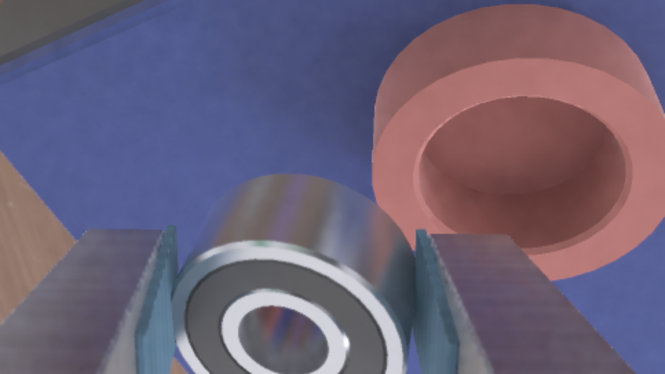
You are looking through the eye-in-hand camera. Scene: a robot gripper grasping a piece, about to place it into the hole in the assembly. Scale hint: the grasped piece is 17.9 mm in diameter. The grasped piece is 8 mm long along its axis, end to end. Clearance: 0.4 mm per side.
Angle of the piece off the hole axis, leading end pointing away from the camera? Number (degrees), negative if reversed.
+6
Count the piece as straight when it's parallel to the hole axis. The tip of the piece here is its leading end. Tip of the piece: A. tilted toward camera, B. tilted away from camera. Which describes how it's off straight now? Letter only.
B
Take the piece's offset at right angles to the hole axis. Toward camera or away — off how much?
3.6 mm toward the camera.
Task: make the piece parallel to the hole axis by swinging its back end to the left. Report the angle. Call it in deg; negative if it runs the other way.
-6
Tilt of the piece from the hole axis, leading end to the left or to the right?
right
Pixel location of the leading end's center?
x=305, y=265
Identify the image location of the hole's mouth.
x=520, y=180
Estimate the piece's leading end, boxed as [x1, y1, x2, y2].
[201, 174, 417, 347]
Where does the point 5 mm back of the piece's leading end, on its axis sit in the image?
x=292, y=309
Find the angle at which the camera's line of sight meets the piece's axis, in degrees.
43 degrees
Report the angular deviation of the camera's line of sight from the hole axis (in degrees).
42 degrees
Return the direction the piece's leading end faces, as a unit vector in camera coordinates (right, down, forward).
[0.27, -0.44, 0.86]
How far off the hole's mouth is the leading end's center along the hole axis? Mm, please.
14.5 mm
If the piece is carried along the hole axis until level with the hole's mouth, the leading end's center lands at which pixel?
x=320, y=150
